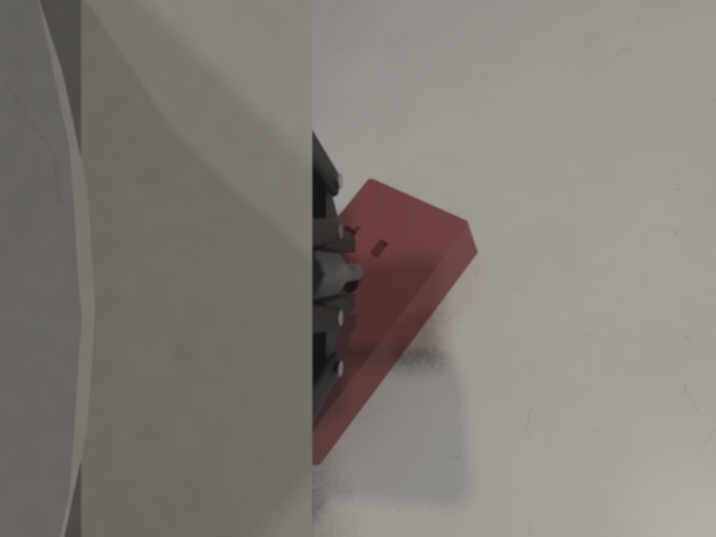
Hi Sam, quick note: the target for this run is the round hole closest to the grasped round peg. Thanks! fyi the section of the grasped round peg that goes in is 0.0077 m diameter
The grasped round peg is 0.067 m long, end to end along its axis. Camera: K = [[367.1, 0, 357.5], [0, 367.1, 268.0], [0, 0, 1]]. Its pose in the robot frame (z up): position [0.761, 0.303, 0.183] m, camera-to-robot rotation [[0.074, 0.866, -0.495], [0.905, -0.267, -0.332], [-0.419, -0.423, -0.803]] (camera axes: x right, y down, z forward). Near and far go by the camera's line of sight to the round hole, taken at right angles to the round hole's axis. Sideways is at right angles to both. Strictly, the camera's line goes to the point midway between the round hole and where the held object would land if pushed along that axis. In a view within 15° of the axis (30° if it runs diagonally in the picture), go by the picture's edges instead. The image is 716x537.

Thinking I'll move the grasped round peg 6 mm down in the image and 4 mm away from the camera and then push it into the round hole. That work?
No. Swing the grasped round peg's tail end 12 degrees up in the image and 25 degrees away from the camera, pivoting on its leading end. Then make that move, and push it straight in.
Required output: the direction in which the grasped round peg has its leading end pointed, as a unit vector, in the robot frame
[-0.46, -0.09, -0.88]
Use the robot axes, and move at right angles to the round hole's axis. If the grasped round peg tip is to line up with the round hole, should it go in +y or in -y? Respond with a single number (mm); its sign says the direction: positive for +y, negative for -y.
-8
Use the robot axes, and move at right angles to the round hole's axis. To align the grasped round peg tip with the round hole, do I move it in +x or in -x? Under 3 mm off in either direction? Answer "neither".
neither
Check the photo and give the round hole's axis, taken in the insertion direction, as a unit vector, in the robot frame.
[0.00, 0.00, -1.00]
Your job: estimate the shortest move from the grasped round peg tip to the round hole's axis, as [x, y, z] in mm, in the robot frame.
[0.5, -7.5, 0.0]
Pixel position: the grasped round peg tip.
(355, 272)
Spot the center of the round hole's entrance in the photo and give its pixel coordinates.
(350, 284)
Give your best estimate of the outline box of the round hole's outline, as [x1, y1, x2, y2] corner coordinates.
[342, 276, 358, 292]
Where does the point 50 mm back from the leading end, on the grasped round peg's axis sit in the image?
(318, 273)
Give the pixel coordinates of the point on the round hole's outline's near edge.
(355, 289)
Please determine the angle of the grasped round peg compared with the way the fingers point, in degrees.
0 degrees
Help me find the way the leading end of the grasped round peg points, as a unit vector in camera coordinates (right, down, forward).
[0.26, 0.00, 0.97]
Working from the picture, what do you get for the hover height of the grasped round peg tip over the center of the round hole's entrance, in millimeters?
10 mm
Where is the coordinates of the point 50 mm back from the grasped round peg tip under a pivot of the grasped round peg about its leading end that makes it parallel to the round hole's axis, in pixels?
(299, 217)
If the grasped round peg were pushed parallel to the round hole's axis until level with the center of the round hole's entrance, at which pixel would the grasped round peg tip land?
(363, 280)
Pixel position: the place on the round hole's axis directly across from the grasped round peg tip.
(341, 277)
